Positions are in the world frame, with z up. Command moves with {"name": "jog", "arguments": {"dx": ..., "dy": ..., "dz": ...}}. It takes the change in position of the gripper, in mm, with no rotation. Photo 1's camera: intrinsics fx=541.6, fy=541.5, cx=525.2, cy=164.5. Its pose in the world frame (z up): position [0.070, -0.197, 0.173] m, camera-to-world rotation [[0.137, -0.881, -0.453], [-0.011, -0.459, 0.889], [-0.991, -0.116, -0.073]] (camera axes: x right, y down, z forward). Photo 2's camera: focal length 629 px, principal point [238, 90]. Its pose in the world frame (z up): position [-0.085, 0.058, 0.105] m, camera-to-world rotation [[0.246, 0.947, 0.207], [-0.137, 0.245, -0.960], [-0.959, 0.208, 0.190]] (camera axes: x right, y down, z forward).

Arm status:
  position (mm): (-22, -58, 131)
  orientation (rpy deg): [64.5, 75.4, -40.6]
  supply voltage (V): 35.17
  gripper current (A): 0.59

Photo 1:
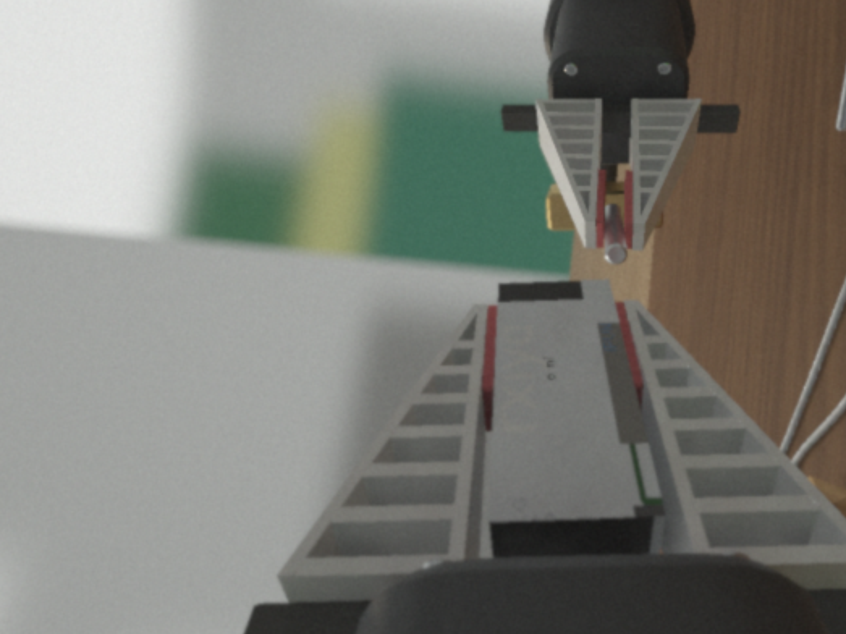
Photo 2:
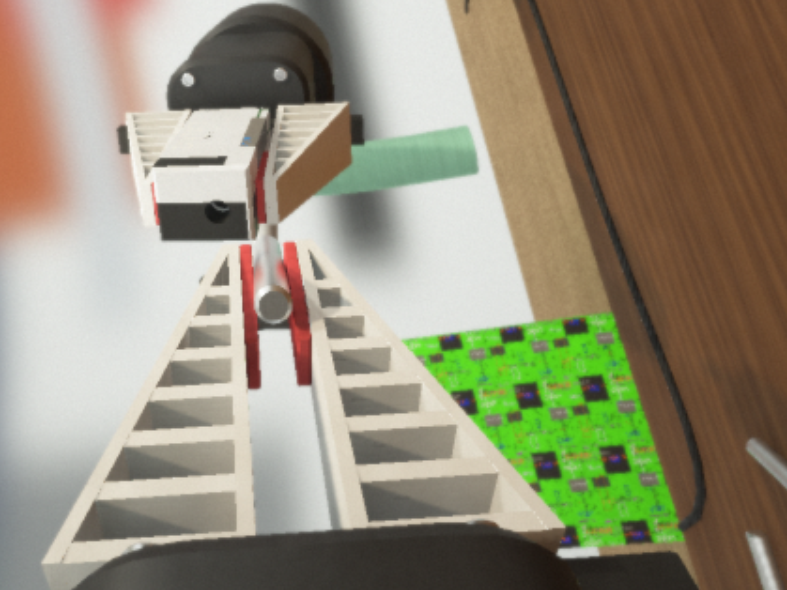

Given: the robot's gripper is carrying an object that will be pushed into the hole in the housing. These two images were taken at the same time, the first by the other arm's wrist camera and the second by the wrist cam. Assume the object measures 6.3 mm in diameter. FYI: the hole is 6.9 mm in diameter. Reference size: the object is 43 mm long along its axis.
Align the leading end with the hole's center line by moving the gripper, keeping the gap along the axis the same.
{"name": "jog", "arguments": {"dx": -2, "dy": 0, "dz": 15}}
